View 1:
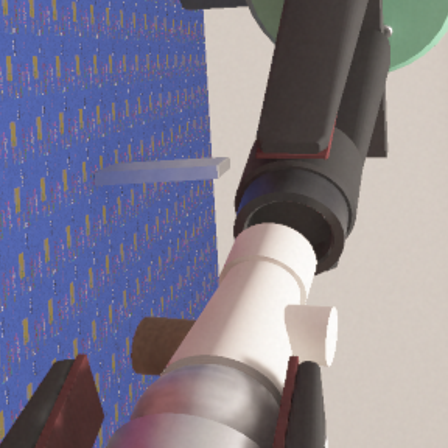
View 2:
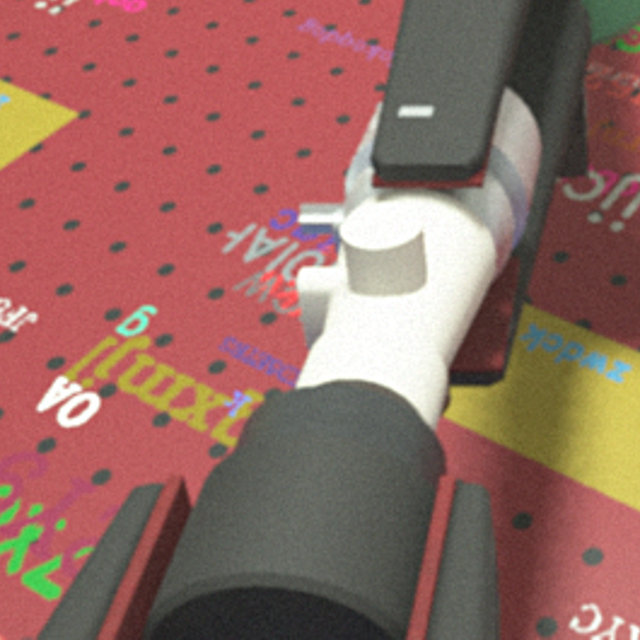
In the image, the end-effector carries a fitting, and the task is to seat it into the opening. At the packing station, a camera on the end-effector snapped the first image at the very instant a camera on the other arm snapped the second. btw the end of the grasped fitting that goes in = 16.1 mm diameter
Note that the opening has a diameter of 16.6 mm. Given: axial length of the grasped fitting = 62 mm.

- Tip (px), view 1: [275, 255]
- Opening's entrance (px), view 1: [288, 236]
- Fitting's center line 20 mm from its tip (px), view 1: [245, 335]
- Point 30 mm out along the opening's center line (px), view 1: [259, 359]
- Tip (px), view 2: [358, 433]
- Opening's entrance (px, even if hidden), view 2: [343, 460]
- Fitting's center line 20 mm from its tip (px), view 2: [397, 318]
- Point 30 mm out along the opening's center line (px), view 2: [398, 272]
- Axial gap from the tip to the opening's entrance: 5 mm
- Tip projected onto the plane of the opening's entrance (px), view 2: [346, 472]
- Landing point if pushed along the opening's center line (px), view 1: [279, 236]
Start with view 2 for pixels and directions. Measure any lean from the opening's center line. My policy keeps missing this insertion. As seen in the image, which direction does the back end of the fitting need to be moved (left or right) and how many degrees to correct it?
Left, 2 degrees
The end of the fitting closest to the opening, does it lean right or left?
It leans left.
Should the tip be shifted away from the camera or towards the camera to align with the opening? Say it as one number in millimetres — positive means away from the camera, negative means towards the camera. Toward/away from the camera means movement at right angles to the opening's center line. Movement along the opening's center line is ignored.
-2
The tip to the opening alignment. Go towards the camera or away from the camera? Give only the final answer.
Towards
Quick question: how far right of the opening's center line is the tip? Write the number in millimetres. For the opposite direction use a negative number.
1
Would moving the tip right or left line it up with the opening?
Left
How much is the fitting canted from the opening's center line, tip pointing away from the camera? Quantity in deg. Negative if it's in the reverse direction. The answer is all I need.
-4
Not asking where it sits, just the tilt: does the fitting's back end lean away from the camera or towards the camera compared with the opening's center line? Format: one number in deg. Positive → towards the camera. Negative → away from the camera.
-4
